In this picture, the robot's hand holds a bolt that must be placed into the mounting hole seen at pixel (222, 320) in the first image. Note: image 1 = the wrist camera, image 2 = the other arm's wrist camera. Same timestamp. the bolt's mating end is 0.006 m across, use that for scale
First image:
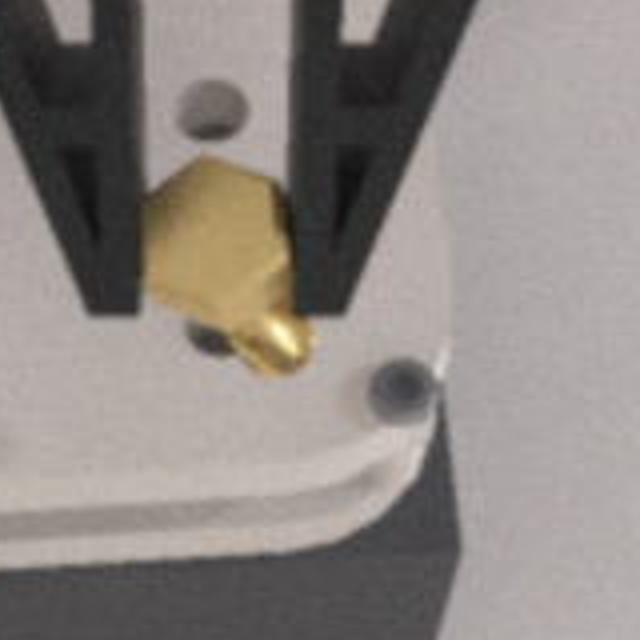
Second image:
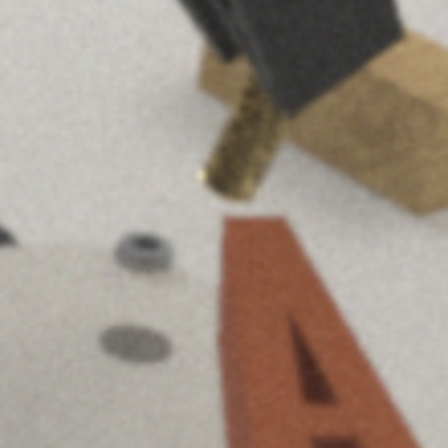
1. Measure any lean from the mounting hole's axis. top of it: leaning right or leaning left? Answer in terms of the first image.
left
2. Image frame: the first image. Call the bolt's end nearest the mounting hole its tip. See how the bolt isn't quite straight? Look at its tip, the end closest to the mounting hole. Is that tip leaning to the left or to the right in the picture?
Right
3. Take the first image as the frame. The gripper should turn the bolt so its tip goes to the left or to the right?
So the tip goes to the left.
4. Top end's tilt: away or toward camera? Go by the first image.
toward
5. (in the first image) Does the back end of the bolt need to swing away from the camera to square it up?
Yes
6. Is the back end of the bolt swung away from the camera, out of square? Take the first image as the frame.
No
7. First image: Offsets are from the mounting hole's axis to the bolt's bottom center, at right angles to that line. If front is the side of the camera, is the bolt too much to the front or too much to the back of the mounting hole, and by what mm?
Too much to the front, 10 mm.
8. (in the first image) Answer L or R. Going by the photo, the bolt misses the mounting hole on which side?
R
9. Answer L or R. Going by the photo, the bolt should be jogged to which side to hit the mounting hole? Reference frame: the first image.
L
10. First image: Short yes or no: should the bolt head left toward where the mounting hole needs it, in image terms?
Yes
